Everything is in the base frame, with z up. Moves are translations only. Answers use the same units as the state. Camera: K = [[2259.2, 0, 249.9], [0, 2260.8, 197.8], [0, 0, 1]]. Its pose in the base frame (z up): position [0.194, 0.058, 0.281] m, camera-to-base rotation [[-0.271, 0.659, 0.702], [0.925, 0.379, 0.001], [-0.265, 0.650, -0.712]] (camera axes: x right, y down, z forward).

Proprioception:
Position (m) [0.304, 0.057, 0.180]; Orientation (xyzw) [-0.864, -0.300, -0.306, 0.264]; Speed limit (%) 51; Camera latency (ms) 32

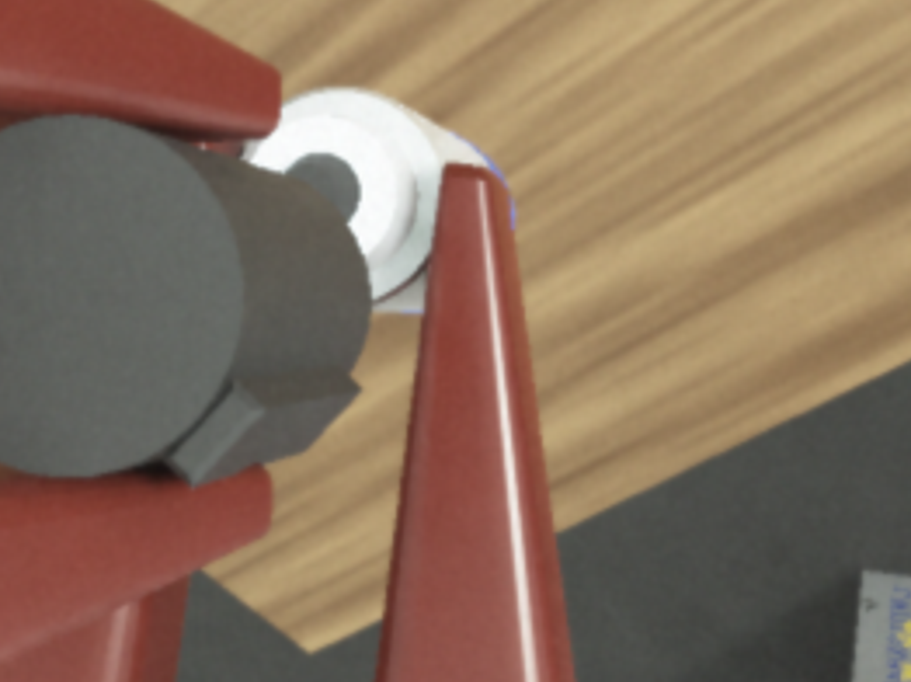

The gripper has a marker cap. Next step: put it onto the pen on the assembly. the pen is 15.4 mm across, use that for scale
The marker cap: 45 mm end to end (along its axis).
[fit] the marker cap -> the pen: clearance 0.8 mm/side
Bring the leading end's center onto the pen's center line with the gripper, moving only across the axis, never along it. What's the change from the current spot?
[-0.006, -0.004, -0.007]

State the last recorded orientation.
[-0.864, -0.300, -0.306, 0.264]

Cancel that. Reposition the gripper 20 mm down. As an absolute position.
[0.304, 0.057, 0.160]
